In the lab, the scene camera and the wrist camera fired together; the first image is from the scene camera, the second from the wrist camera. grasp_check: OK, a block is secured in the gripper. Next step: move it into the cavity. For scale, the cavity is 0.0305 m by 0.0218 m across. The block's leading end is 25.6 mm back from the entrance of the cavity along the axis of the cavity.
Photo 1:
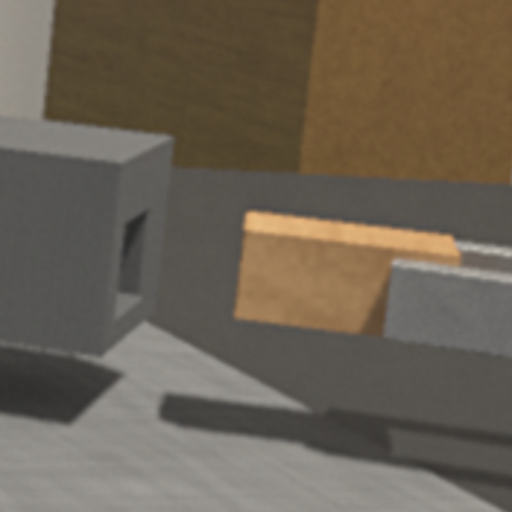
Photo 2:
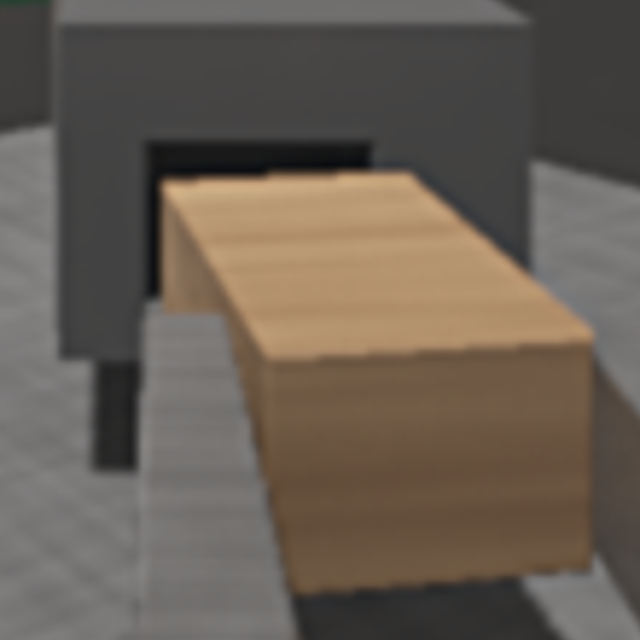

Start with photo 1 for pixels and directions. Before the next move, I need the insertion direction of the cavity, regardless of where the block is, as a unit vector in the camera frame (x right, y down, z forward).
[-0.94, -0.12, 0.33]
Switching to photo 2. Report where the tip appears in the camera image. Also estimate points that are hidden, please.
(284, 265)
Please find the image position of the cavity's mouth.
(260, 225)
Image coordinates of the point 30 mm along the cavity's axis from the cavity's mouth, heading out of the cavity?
(289, 307)
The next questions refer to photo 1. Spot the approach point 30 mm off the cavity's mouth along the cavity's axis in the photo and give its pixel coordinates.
(256, 279)
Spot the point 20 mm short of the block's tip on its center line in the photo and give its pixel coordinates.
(325, 274)
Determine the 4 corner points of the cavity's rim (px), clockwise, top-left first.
(125, 226), (150, 211), (141, 296), (115, 316)
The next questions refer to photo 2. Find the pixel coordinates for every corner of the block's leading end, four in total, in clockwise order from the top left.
(165, 185), (400, 176), (400, 342), (165, 355)
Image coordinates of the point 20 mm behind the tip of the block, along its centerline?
(333, 331)
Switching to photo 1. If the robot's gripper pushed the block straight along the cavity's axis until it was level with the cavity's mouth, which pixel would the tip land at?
(134, 248)
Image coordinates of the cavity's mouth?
(133, 262)
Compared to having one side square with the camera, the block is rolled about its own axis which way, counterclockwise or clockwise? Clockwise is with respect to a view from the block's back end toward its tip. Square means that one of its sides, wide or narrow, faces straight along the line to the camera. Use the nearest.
counterclockwise
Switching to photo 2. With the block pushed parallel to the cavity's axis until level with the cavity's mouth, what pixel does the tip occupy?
(260, 199)
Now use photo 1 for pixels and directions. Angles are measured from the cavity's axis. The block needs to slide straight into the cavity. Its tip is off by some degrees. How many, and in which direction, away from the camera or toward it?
8 degrees, toward the camera.
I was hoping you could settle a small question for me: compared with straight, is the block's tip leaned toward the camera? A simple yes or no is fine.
Yes
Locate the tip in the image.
(240, 263)
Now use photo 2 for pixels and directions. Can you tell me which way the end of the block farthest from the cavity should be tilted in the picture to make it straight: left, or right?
Left
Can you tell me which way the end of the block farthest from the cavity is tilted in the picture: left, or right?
Right
